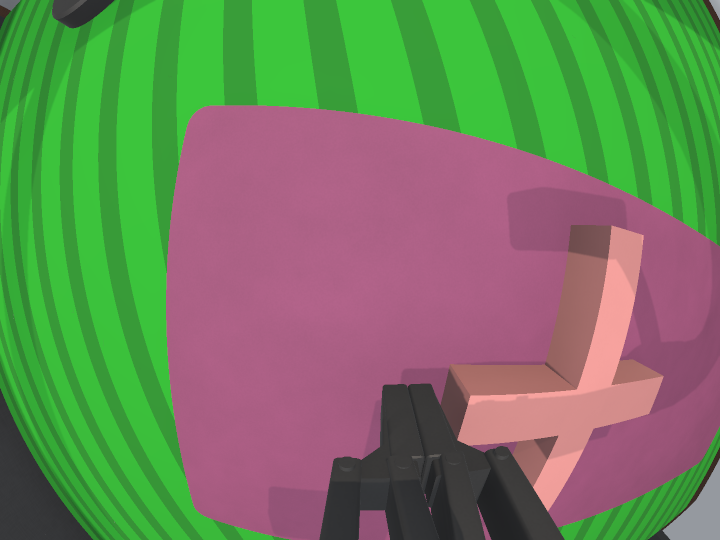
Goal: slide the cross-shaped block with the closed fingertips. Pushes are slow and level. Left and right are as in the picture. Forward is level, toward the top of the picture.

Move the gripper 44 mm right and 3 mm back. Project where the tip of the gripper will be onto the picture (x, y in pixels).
(501, 400)

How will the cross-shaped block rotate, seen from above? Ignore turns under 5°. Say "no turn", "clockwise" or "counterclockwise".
no turn

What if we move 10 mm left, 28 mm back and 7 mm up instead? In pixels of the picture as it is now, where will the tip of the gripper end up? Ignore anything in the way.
(379, 464)

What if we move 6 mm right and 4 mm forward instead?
(421, 394)
